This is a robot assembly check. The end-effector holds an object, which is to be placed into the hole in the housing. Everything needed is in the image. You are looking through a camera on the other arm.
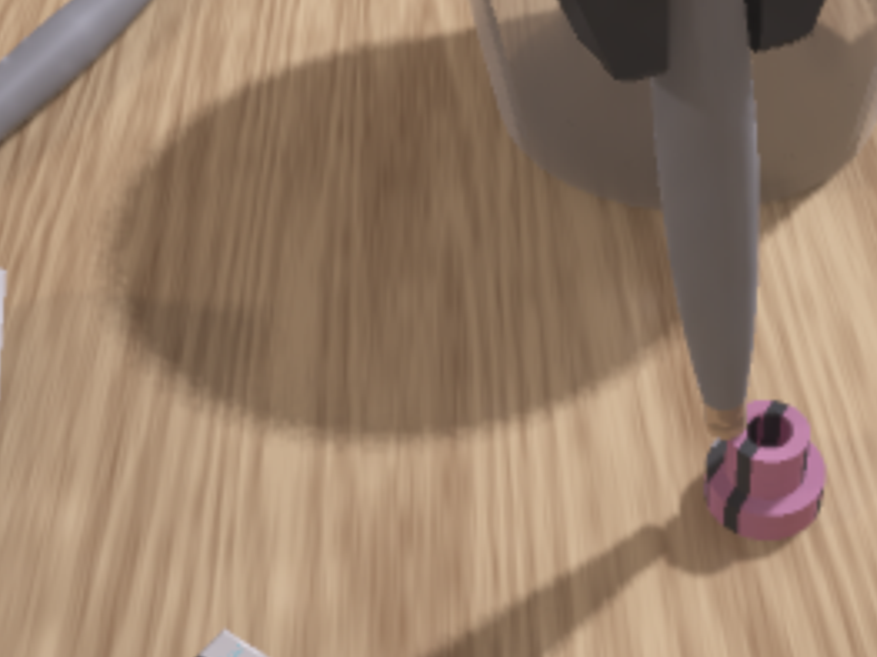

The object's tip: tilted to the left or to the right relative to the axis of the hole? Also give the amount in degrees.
5 degrees right
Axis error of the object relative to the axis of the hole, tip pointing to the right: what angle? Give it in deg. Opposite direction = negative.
+5
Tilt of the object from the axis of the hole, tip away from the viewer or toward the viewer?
away
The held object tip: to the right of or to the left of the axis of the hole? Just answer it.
left
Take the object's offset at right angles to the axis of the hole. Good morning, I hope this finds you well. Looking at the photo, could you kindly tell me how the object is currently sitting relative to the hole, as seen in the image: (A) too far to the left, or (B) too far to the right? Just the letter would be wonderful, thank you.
A
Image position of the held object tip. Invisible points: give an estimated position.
[726, 423]
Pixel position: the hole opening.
[769, 430]
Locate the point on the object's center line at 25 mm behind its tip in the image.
[713, 245]
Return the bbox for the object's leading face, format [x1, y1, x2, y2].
[704, 406, 747, 440]
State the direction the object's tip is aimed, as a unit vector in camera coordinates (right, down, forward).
[0.11, 0.70, 0.70]
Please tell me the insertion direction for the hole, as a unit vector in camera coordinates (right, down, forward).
[0.02, 0.75, 0.67]
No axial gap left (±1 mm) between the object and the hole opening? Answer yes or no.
yes
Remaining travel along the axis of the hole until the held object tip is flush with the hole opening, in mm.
0 mm
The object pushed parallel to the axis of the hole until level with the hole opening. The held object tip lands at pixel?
[725, 426]
